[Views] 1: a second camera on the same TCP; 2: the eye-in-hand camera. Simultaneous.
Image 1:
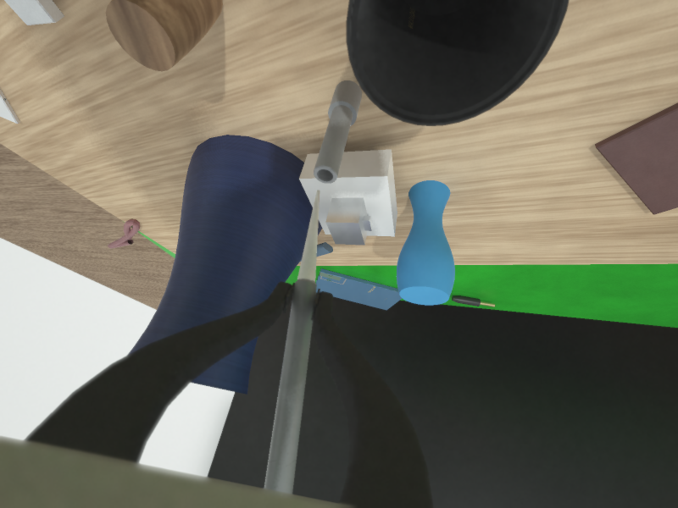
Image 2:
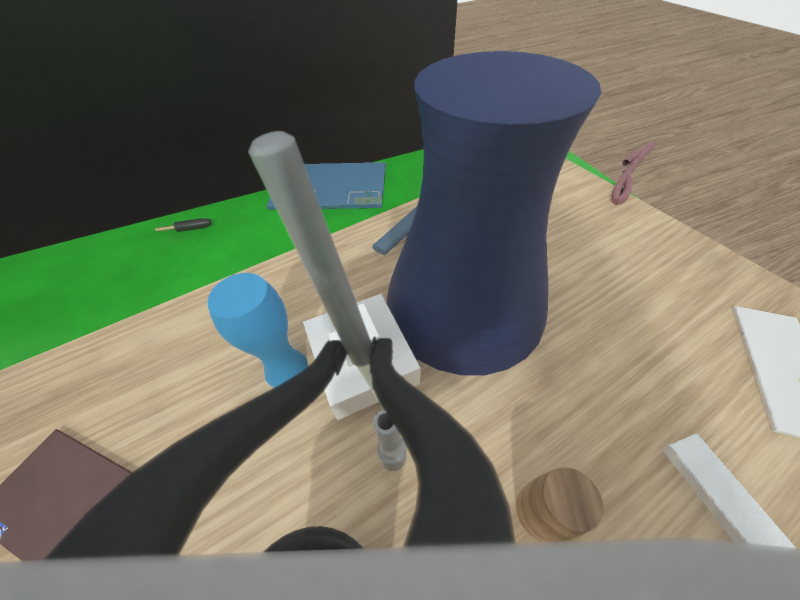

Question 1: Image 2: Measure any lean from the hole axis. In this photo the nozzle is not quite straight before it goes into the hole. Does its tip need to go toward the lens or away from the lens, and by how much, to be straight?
Away from the lens, 5.8°
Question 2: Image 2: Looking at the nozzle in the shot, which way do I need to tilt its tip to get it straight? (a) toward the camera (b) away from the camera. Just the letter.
b
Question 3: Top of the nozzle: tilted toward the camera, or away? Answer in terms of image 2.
Away
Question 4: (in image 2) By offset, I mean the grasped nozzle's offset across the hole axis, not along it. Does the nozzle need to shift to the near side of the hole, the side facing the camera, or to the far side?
near
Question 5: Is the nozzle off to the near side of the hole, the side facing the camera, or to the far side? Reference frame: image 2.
far
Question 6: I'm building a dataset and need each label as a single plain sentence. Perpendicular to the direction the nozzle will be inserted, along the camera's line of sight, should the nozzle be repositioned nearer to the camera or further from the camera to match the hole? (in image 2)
It should be repositioned nearer to the camera.
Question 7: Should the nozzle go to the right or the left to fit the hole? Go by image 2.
It should go to the left.
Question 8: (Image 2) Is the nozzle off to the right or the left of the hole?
It's off to the right.
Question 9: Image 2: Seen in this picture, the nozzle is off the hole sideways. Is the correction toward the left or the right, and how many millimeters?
Toward the left, 1.3 mm
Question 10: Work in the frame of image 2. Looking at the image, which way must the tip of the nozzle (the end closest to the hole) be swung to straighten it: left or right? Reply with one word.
left
